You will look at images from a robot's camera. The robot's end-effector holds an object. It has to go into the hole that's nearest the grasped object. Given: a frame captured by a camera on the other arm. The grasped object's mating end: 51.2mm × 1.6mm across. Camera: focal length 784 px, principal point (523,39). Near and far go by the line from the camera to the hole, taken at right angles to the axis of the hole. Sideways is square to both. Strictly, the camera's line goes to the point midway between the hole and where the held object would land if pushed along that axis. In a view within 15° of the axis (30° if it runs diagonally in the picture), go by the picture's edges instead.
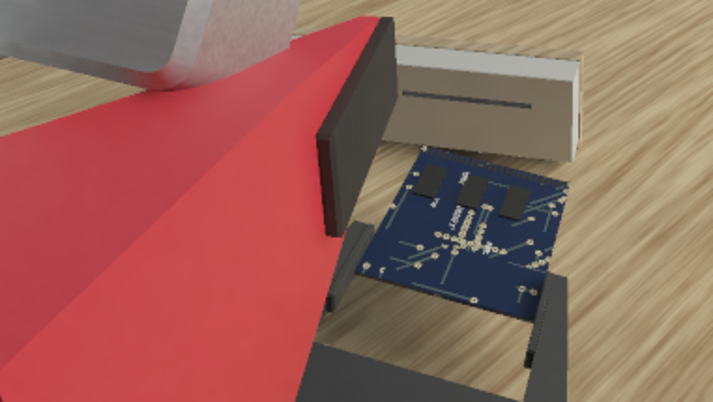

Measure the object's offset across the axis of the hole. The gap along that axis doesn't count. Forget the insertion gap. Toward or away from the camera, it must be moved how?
Away from the camera
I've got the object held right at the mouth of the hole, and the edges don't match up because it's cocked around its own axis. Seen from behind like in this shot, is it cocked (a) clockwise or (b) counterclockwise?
a
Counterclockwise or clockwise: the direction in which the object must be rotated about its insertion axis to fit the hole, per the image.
counterclockwise
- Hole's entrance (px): (465,99)
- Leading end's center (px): (496,165)
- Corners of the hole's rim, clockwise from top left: (401,90), (531,103), (531,109), (402,95)
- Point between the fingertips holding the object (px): (458,255)
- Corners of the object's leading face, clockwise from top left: (425,145), (568,181), (568,185), (425,149)
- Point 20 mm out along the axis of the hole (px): (450,128)
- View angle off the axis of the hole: 37°
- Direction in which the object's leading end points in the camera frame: [0.21, -0.46, 0.86]
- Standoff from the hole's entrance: 39 mm
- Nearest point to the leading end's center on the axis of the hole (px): (434,160)
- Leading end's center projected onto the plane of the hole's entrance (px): (521,102)
